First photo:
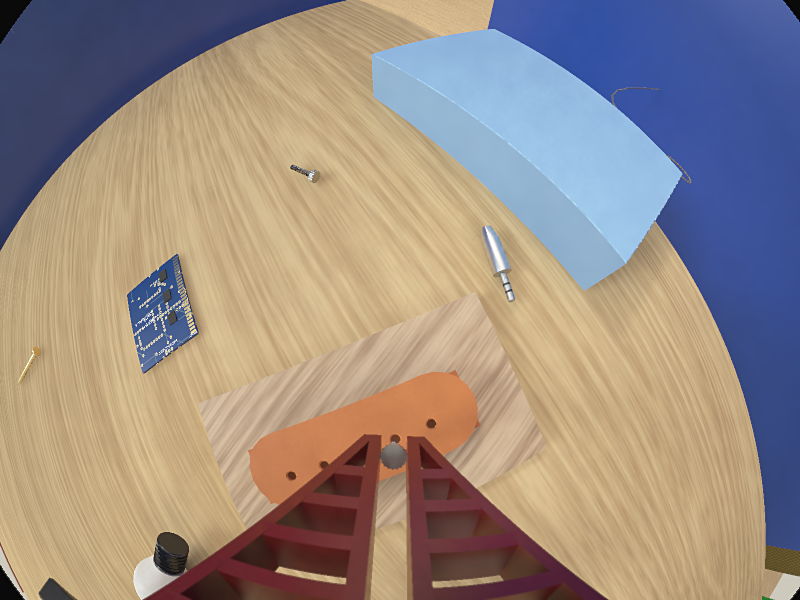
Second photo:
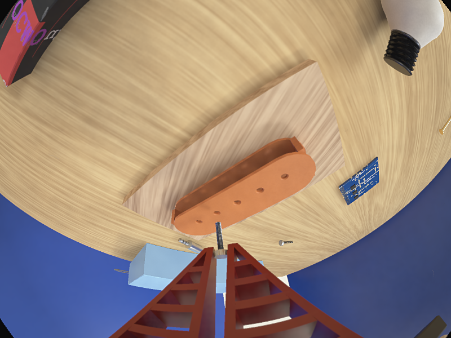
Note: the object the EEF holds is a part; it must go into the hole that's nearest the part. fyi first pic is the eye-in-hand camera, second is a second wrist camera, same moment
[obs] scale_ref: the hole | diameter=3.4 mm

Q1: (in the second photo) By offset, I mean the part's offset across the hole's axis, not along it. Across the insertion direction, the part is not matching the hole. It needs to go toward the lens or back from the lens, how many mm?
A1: Back from the lens, 1.1 mm.
